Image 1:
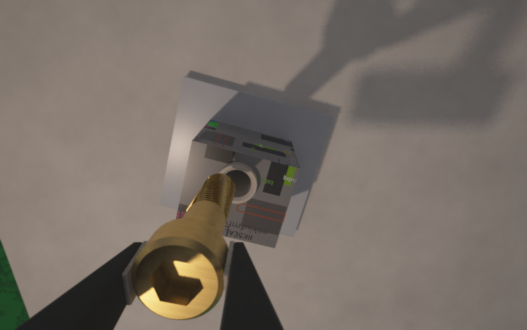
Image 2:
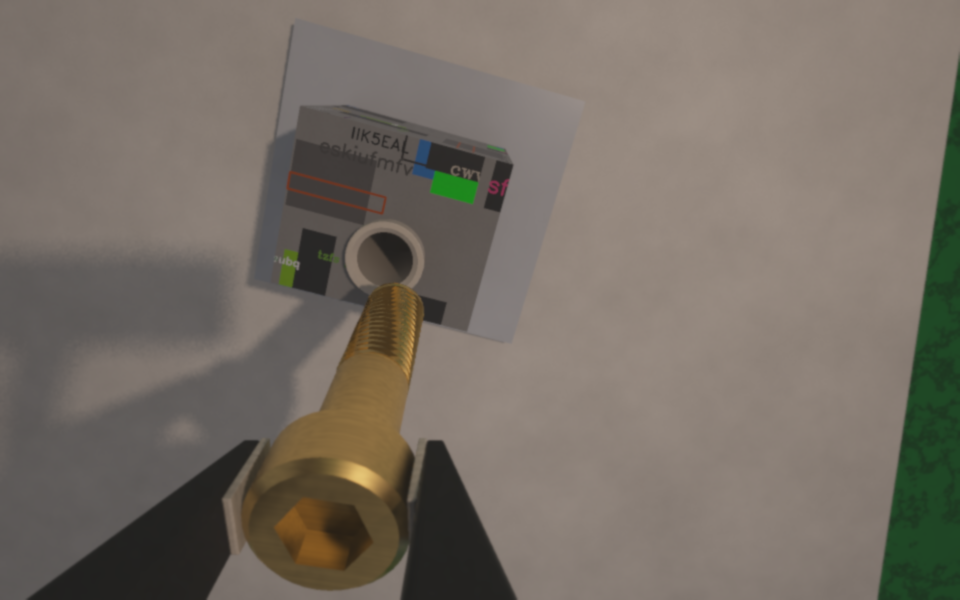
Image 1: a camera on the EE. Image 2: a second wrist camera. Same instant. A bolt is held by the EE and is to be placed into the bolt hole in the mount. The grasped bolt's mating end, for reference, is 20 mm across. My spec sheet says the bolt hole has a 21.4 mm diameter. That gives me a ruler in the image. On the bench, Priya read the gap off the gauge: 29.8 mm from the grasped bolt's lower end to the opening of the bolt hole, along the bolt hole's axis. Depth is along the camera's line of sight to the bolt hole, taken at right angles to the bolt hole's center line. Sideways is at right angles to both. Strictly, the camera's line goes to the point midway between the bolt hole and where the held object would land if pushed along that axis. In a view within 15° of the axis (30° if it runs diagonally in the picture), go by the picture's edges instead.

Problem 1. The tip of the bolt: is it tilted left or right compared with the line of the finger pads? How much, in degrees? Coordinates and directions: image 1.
0°
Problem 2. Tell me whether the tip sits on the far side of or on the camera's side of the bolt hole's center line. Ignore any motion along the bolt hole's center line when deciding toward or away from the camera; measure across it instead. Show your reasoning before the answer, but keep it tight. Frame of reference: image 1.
Image 1: tip at [219, 187], bolt hole at [236, 184]
Image 2: tip at [395, 309], bolt hole at [384, 260]
Let g be the gap along the axis, d the offset away from image 1's camera, and s the offset to the right in image 1
s ≈ -10.0 mm
In image 1 it looks 4.0 mm out along the axis: 0.36 g + 0.93 d + 0.05 s = 4.0
In image 2 it looks 11.9 mm out along the axis: 0.28 g - 0.92 d + 0.28 s = 11.9
Solving: g = 30.1 mm, d = -6.8 mm
=> Camera's side
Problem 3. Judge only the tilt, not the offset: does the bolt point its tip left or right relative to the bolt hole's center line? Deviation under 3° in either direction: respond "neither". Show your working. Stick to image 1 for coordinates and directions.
Tip at [219, 187]
50 mm back along its center line: [206, 218]
If it were straight, that would be at [207, 225]
The difference has a component of 2.9 px left
At about 2.08 px/mm, that's 2.9 / 2.08 = 1.4 mm
Its back end leans asin(1.4 / 50) = 2° that way, so its tip points right
=> neither
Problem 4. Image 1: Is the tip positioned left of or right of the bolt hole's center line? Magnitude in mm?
Left, 10.0 mm
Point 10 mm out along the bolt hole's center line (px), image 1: [235, 189]
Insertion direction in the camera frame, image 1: [0.00, -0.32, 0.95]
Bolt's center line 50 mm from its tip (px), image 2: [372, 382]
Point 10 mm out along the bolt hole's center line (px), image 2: [380, 267]
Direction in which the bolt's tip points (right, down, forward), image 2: [-0.01, -0.39, 0.92]
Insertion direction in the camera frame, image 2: [0.00, -0.32, 0.95]
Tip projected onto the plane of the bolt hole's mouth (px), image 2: [405, 284]
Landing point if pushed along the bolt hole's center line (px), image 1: [225, 172]
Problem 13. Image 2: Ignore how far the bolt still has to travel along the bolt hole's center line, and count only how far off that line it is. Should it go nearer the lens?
Yes
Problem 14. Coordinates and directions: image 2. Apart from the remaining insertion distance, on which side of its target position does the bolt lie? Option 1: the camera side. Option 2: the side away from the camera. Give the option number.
2
